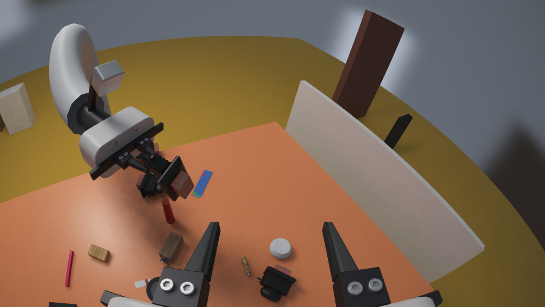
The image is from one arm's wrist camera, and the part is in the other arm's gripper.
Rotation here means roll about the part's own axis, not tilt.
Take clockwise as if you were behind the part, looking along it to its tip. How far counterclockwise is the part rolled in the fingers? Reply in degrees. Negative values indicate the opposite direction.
-21.2
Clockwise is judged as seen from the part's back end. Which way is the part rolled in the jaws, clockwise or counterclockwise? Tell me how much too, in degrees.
clockwise, 21.2 degrees
